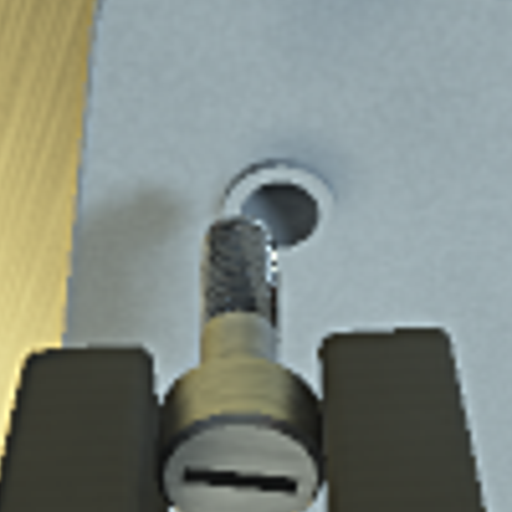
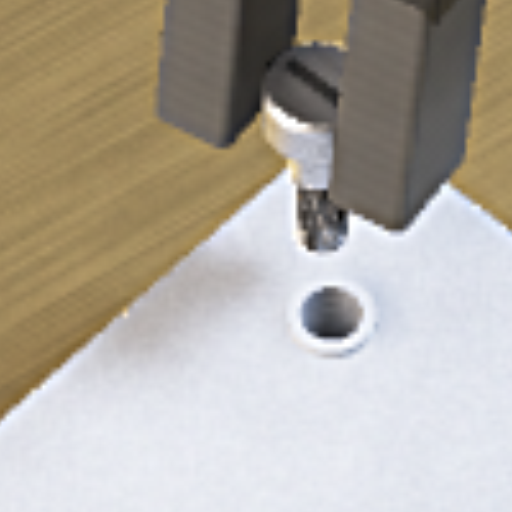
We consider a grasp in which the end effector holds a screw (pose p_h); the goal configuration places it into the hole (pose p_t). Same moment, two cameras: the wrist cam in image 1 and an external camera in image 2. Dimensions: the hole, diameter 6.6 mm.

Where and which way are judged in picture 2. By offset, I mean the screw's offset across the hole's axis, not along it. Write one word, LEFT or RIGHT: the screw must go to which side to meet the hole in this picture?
RIGHT
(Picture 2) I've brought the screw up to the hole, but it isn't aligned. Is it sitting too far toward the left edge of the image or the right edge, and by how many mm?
The left edge, 1.0 mm
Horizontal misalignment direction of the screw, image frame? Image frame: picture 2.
left
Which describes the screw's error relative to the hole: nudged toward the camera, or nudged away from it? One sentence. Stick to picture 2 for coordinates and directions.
It's nudged away from the camera.
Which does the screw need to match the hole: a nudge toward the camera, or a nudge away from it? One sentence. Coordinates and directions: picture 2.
It needs a nudge toward the camera.
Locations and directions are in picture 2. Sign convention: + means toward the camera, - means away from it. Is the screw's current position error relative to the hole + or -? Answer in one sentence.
The error is -.
